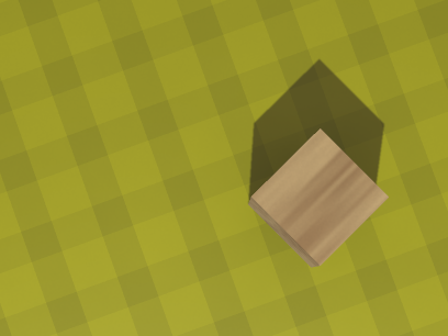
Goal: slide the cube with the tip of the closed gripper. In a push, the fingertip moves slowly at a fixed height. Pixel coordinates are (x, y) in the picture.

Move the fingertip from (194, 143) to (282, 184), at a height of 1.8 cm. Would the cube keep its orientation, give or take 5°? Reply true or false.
true
